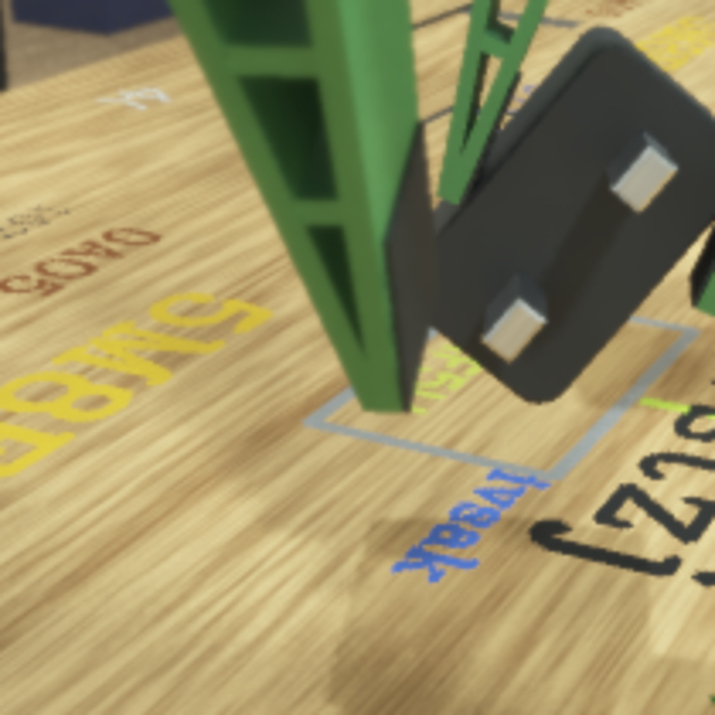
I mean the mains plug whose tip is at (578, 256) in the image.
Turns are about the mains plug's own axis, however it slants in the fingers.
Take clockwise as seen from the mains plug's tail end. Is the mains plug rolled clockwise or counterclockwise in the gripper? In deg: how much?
Counterclockwise, 17°
